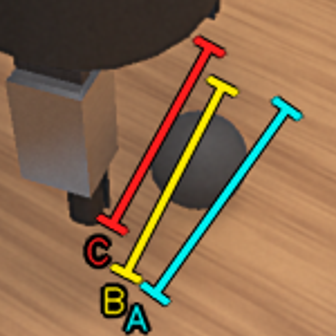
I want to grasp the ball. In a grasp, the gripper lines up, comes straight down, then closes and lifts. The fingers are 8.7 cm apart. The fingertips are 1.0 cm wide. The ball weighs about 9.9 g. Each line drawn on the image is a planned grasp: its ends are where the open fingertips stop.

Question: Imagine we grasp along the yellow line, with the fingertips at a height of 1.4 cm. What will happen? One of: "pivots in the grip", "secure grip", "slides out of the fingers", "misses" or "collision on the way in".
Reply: secure grip
